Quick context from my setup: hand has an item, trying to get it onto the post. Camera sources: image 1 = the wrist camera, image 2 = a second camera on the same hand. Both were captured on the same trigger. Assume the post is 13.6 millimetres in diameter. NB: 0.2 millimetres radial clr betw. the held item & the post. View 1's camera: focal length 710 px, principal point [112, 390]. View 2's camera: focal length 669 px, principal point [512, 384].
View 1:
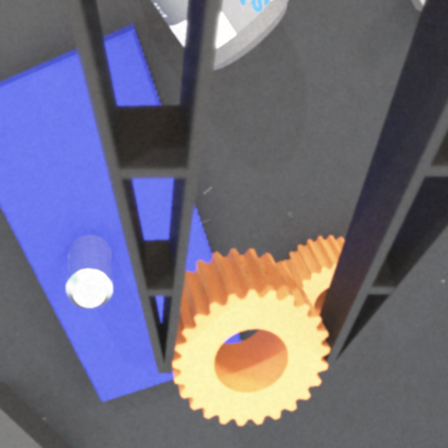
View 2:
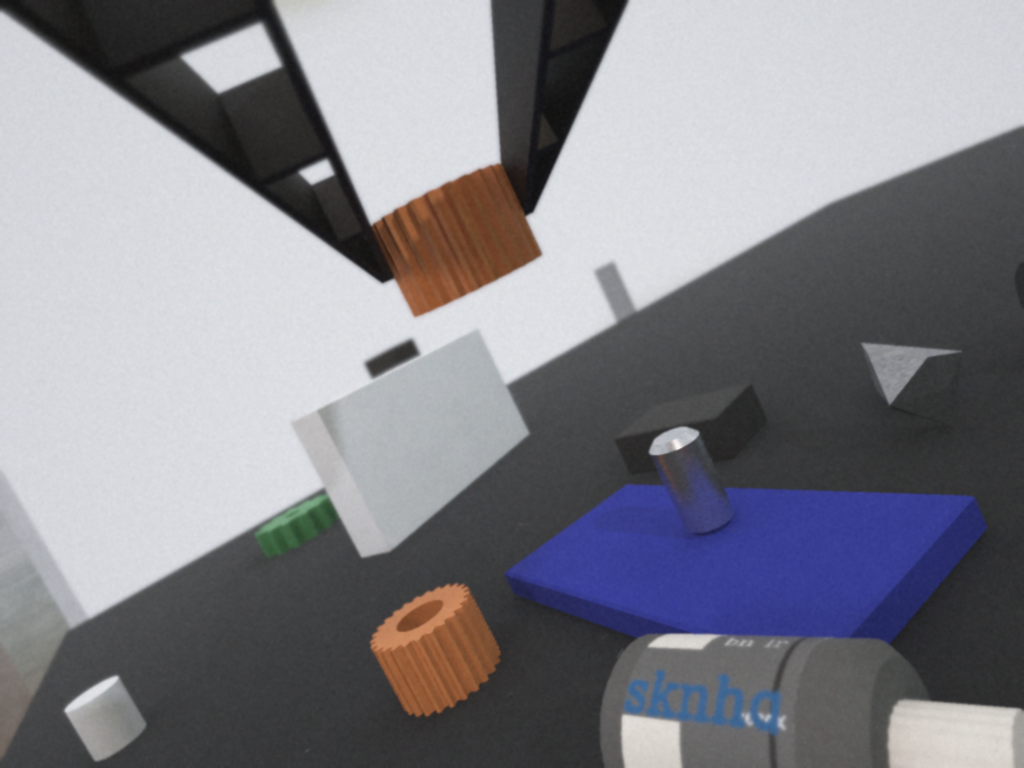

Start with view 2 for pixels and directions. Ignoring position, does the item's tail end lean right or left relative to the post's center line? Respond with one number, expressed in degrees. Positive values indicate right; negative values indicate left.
0
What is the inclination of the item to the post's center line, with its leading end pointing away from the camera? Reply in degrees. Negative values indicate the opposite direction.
5
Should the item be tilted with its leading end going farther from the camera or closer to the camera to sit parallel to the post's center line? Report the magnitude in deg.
5° closer
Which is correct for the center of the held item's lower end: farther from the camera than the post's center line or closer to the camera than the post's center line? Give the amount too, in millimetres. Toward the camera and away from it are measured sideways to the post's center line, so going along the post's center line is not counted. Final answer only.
32.1 mm closer
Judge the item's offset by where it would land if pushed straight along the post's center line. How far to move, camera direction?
32.1 mm away from the camera.
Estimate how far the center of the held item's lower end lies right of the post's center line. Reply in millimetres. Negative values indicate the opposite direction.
-25.1
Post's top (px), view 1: [89, 293]
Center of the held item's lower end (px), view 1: [233, 314]
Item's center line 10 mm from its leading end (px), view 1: [241, 337]
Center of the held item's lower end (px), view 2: [478, 285]
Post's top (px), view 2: [670, 435]
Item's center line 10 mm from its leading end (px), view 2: [456, 241]
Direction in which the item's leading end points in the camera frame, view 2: [0.43, 0.88, 0.19]
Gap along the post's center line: 54.5 mm
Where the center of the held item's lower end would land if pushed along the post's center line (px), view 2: [590, 517]
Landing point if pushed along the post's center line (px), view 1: [202, 208]
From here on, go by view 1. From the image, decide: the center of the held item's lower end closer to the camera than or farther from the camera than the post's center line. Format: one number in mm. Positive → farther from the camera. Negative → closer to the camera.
-21.9
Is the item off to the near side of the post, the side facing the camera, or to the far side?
near
